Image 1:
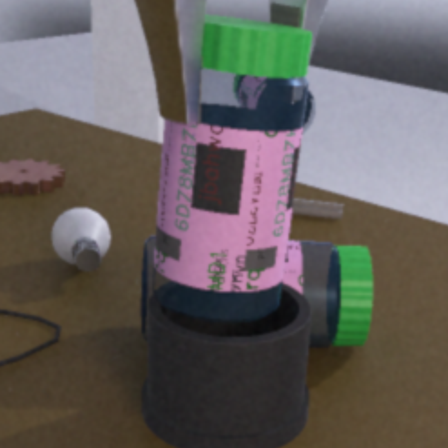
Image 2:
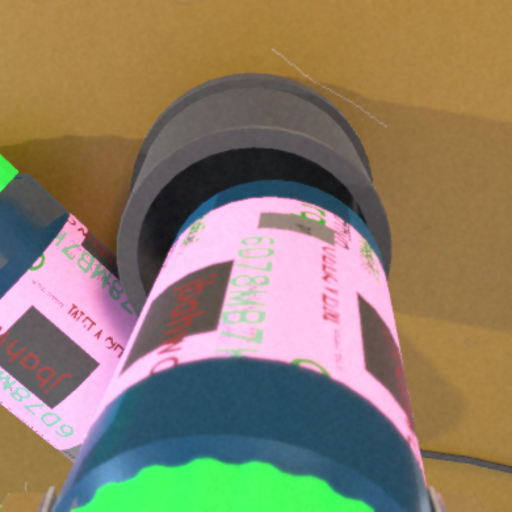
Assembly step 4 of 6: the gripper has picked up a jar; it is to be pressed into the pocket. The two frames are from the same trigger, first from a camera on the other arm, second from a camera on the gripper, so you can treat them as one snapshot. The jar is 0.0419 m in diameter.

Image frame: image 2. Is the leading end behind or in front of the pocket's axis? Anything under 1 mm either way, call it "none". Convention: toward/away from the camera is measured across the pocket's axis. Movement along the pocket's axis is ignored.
Behind
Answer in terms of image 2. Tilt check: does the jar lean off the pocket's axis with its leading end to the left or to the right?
Right
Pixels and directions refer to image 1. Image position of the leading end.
(215, 299)
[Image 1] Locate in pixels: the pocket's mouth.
(230, 304)
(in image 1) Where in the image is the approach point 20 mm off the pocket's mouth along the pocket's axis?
(232, 248)
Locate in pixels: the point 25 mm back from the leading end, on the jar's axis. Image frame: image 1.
(223, 226)
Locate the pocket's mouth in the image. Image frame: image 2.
(254, 259)
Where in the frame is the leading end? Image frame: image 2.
(275, 277)
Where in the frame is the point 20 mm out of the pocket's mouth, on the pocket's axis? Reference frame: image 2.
(256, 310)
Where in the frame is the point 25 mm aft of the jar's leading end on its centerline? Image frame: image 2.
(266, 347)
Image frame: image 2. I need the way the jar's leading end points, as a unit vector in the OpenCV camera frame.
[0.10, -0.35, 0.93]
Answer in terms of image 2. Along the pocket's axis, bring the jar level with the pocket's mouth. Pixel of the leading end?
(274, 272)
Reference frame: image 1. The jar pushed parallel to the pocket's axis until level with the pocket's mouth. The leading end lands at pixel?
(215, 305)
